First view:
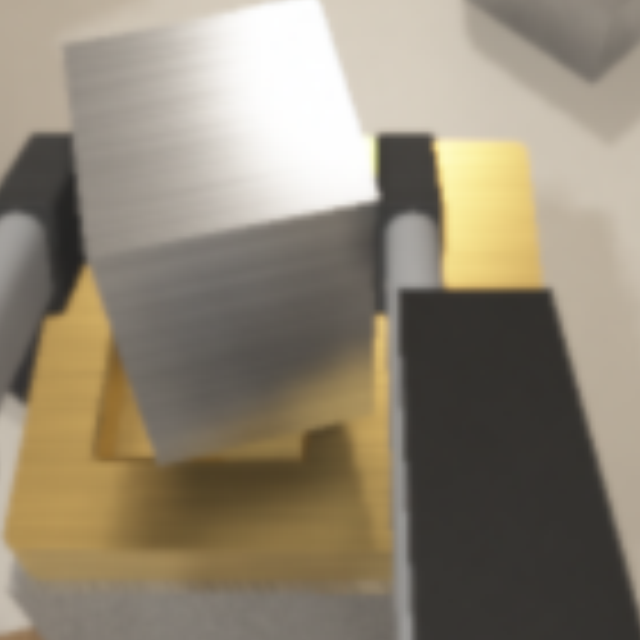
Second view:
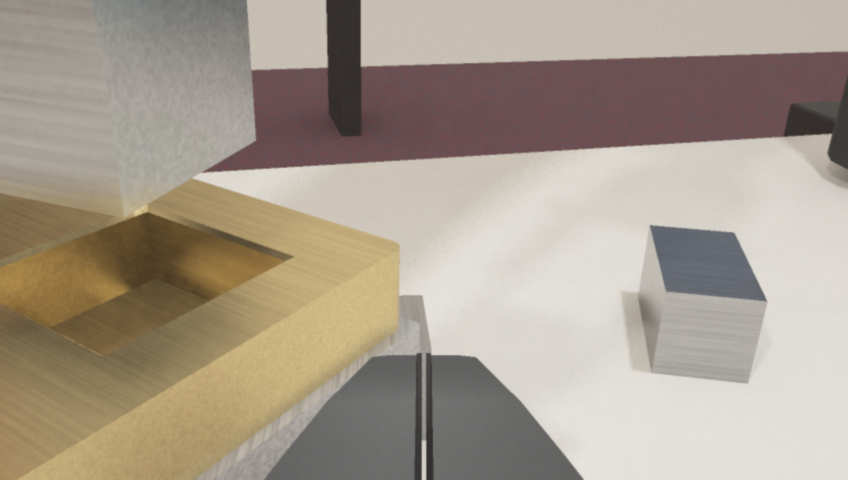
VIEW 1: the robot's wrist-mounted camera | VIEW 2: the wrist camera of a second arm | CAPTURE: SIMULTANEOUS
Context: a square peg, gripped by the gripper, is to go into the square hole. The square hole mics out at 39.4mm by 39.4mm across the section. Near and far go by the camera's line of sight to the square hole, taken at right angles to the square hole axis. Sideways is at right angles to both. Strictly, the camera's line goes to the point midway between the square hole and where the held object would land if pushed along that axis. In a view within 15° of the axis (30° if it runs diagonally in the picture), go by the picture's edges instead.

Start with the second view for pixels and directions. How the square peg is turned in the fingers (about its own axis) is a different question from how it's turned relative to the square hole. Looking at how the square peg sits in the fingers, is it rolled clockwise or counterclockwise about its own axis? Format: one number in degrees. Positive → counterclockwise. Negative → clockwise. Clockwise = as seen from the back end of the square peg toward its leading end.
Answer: 14

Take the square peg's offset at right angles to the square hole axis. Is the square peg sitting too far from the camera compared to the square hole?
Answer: Yes

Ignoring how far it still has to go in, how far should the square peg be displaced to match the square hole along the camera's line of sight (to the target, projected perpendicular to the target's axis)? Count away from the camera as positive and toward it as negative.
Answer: -11 mm

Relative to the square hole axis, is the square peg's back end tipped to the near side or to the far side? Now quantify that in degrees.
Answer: near side, 1 degree

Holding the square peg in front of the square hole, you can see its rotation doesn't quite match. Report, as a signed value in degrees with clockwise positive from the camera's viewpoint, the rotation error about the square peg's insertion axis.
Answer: -14 degrees

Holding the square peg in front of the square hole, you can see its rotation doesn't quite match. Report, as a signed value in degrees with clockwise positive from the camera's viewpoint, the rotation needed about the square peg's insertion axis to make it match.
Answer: +14 degrees

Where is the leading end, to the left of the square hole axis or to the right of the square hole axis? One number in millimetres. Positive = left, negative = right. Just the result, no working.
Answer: 1
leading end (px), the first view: [248, 343]
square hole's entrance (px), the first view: [207, 361]
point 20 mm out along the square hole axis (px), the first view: [198, 313]
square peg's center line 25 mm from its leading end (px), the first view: [236, 273]
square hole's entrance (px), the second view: [129, 266]
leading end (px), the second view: [104, 158]
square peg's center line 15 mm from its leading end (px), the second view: [91, 75]
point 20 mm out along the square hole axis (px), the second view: [113, 160]
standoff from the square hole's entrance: 17 mm
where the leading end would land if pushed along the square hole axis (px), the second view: [117, 244]
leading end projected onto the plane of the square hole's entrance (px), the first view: [253, 383]
